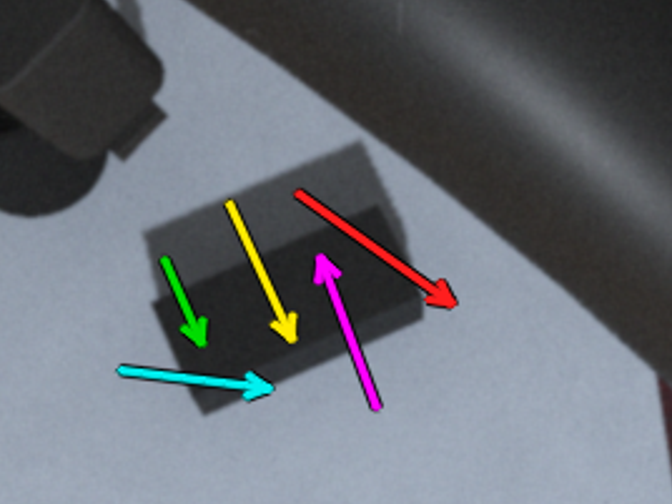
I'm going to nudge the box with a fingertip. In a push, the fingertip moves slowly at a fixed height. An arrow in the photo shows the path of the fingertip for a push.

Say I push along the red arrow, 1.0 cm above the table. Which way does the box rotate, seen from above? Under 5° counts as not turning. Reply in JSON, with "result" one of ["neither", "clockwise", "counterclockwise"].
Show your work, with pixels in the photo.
The push goes from (298, 193) to (451, 302).
In the photo, it goes mostly right.
The center of mass is at (290, 311). Projected to the push's height, it's at (291, 316).
The push's line passes above the center of mass.
Pushing right, above the center of mass, turns it clockwise.
Answer: {"result": "clockwise"}
